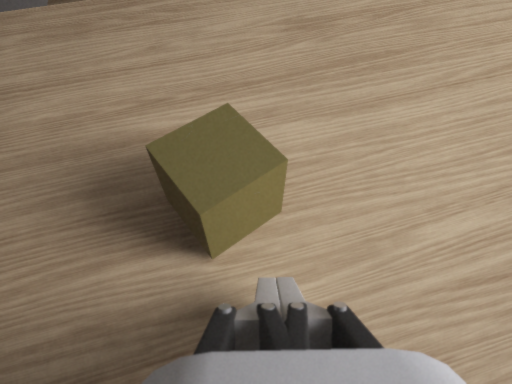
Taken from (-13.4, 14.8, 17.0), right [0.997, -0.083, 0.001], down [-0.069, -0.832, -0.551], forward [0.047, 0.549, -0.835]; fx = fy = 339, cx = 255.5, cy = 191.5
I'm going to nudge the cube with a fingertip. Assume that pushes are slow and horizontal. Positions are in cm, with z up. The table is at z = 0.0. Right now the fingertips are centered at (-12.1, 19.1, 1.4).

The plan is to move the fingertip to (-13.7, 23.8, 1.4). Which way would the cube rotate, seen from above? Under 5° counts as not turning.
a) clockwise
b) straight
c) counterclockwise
b

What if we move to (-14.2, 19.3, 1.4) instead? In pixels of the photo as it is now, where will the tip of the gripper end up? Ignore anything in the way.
(228, 299)

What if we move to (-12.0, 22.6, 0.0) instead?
(269, 242)

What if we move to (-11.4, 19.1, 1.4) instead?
(291, 299)
